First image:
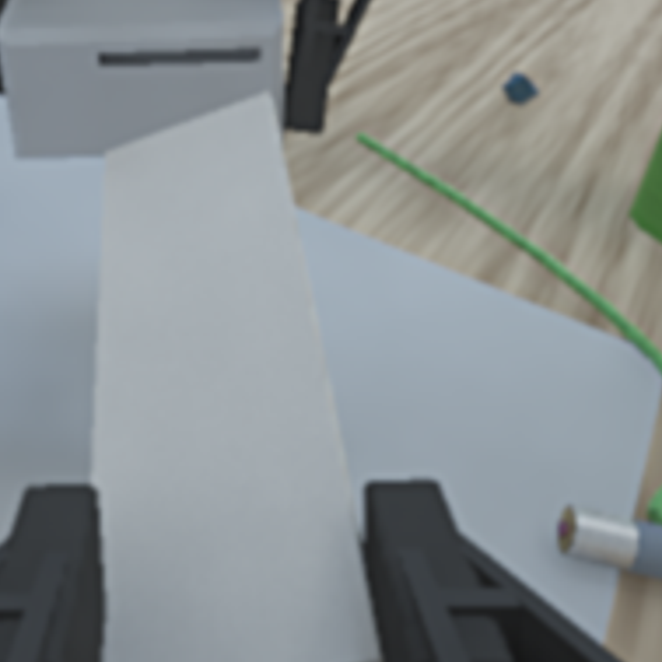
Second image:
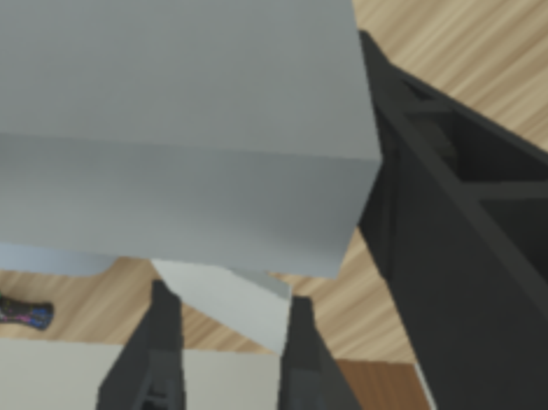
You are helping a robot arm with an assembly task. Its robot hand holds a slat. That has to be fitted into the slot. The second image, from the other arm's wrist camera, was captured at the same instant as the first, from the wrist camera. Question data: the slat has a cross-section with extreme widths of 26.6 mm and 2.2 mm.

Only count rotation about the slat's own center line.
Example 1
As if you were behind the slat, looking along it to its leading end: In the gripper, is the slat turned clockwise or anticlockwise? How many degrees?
Anticlockwise, 20°
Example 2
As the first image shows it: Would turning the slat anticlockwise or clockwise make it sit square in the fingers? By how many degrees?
Clockwise, 20°
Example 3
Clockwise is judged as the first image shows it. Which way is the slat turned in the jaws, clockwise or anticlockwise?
Anticlockwise
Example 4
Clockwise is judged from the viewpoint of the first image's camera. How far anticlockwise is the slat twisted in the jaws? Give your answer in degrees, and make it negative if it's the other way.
20
